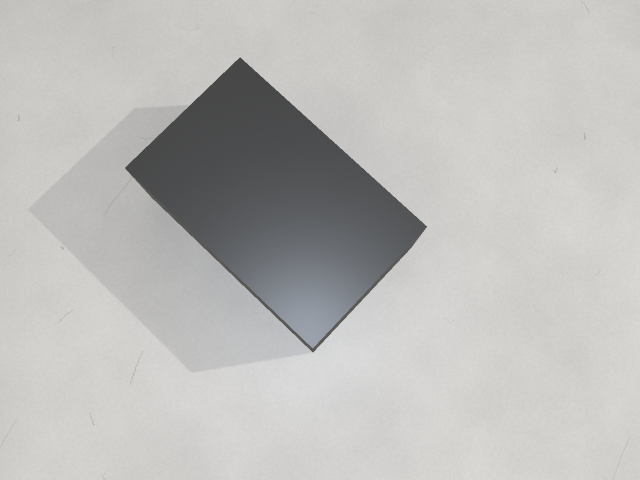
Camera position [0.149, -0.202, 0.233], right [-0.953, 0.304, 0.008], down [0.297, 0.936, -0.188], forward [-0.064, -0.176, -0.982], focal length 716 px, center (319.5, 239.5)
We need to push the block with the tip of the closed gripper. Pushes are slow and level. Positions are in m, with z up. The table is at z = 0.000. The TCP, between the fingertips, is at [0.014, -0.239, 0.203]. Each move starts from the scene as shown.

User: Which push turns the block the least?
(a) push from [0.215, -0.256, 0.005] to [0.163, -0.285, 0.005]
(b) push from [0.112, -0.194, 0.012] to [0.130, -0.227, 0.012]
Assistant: (b)

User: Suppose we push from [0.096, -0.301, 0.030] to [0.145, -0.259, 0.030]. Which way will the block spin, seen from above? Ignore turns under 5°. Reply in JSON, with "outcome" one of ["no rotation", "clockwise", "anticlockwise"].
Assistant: {"outcome": "anticlockwise"}

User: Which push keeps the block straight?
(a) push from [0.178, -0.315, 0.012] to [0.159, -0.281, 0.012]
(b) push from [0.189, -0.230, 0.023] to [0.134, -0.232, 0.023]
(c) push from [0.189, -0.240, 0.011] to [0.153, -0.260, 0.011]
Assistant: (a)
